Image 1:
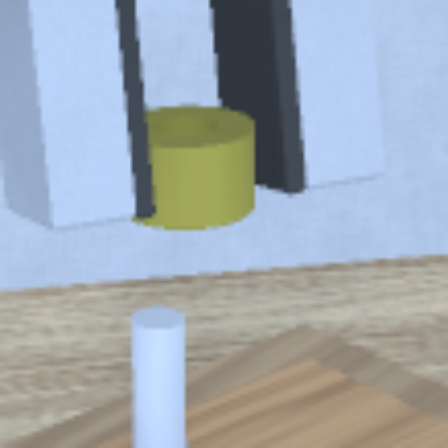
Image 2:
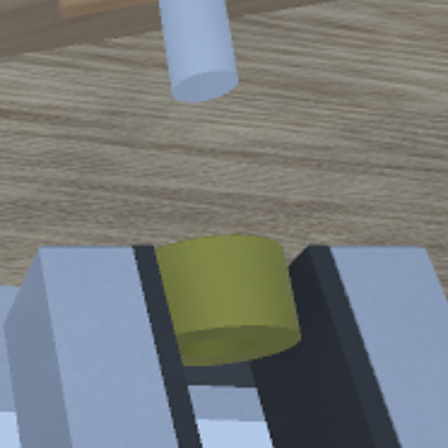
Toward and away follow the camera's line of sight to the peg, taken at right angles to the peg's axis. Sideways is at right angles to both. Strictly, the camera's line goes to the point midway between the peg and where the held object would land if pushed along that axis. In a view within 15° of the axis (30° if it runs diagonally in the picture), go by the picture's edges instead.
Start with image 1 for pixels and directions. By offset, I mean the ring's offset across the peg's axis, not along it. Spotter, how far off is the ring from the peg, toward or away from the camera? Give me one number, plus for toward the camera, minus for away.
+6.7 mm
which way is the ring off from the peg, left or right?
right
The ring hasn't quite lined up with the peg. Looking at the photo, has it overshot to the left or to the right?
It has overshot to the right.
